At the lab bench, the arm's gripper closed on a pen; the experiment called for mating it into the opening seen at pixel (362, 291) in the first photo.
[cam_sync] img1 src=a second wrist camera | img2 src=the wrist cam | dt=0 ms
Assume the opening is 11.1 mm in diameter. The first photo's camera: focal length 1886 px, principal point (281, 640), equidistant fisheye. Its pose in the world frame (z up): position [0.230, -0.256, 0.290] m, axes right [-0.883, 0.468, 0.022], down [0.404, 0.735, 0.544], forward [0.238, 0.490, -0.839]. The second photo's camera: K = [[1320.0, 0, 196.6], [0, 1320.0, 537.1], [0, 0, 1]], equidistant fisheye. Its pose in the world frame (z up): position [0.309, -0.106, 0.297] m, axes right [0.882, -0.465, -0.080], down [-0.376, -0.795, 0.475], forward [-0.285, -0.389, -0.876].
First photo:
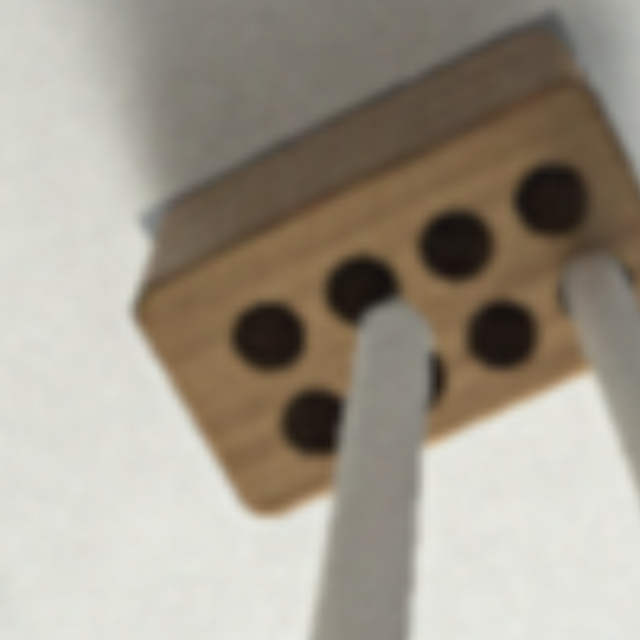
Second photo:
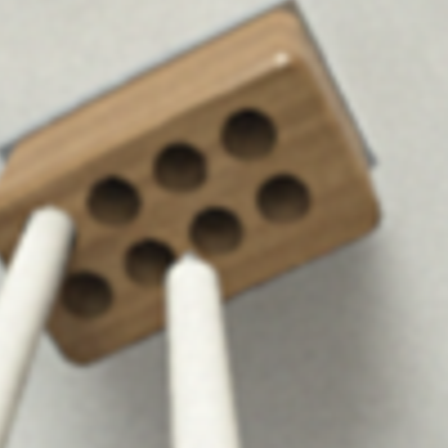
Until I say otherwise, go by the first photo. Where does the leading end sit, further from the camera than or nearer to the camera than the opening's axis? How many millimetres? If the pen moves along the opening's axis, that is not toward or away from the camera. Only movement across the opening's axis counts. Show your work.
The first photo: leading end at (399, 298), opening at (362, 291)
The second photo: leading end at (189, 253), opening at (216, 231)
Let g be the gap along the axis, d the offset away from the first photo's camera, and s the offset to the right in the first photo
s ≈ 5.1 mm
In the first photo it looks 1.2 mm out along the axis: 0.29 g + 0.96 d - 0.03 s = 1.2
In the second photo it looks 4.4 mm out along the axis: 0.35 g - 0.93 d + 0.13 s = 4.4
Solving: g = 8.0 mm, d = -1.0 mm
Answer: Nearer, 1.0 mm
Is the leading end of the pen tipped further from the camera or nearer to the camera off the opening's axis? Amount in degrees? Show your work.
If it were straight, the pen would be seen about 17° from end-on
It's seen about 18° from end-on
Its back end leans 18 - 17 = 1° further from the camera, so its leading end points nearer to the camera
Answer: Nearer, 1°
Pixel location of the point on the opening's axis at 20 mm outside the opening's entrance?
(364, 336)
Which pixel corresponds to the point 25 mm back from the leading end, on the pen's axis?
(392, 361)
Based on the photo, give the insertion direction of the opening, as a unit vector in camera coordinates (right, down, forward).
[0.03, -0.46, 0.89]
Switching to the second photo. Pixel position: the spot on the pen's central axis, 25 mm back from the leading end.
(193, 302)
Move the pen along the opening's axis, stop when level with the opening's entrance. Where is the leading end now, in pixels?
(190, 238)
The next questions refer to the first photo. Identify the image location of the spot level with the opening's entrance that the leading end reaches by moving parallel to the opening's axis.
(398, 281)
